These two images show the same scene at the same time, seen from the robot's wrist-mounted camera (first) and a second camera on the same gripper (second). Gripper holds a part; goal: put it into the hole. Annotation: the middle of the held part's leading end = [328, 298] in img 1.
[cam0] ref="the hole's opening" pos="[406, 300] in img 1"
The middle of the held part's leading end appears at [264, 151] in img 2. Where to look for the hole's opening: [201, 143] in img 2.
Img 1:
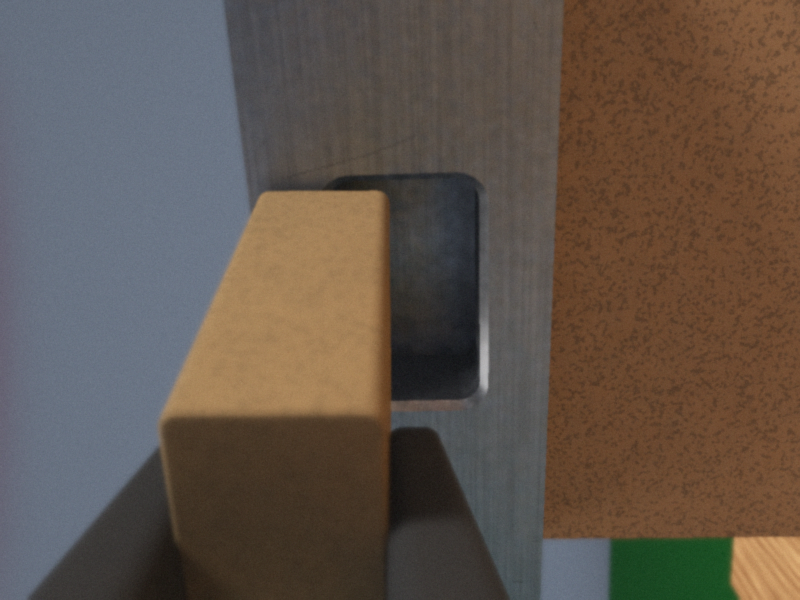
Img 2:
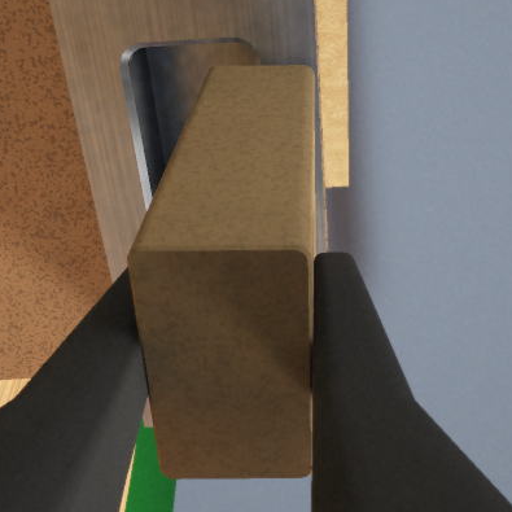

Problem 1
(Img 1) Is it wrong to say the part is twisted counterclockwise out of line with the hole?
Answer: Yes
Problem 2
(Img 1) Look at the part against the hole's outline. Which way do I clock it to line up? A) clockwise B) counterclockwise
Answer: B
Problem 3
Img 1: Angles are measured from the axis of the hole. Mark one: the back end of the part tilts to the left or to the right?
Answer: right
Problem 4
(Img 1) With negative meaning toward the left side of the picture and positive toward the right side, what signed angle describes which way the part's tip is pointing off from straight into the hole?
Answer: -3°
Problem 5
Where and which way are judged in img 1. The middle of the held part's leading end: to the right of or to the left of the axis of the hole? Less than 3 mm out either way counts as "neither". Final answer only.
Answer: left
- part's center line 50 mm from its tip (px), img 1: [290, 531]
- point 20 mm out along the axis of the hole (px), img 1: [402, 368]
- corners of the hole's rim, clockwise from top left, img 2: [123, 50], [251, 43], [268, 224], [156, 231]
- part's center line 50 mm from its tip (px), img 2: [234, 343]
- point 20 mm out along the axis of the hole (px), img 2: [187, 199]
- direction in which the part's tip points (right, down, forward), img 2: [-0.01, -0.44, 0.90]
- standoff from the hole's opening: 2 mm
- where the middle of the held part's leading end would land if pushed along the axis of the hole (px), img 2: [264, 147]
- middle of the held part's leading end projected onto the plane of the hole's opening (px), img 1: [329, 292]
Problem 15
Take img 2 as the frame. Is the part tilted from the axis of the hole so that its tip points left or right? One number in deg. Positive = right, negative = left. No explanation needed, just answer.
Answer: 3
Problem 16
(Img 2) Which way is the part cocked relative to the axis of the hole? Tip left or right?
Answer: right
